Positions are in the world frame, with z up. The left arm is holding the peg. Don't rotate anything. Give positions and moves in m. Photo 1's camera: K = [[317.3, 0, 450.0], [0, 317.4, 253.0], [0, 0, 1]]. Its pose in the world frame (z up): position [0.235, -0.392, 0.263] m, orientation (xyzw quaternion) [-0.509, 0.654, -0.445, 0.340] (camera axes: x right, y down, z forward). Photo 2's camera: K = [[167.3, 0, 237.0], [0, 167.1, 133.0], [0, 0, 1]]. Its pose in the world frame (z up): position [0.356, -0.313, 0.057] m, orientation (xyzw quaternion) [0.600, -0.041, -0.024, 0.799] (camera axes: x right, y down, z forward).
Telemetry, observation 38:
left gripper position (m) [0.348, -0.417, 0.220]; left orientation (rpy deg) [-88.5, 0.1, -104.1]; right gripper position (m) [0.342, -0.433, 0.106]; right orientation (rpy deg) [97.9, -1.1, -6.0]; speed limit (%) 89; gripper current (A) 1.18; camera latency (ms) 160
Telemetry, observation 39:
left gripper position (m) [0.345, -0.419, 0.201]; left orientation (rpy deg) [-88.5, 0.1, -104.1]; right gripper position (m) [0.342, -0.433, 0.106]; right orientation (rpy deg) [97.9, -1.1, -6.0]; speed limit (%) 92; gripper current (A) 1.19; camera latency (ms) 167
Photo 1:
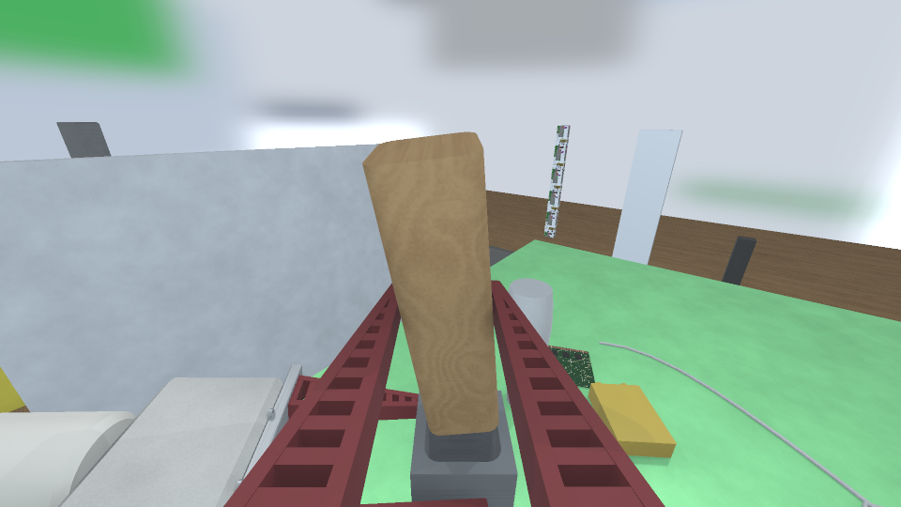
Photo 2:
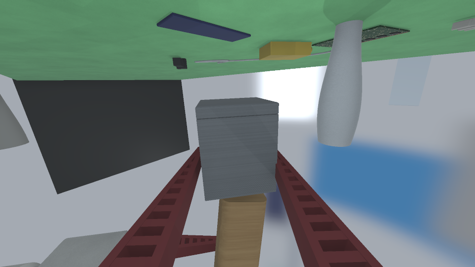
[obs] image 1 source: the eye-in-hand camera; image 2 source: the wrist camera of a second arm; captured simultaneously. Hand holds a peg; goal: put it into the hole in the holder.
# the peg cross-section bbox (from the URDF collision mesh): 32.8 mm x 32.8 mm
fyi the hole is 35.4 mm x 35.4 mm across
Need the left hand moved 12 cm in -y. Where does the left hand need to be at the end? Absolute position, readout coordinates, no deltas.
[0.345, -0.539, 0.201]
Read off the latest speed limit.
92%
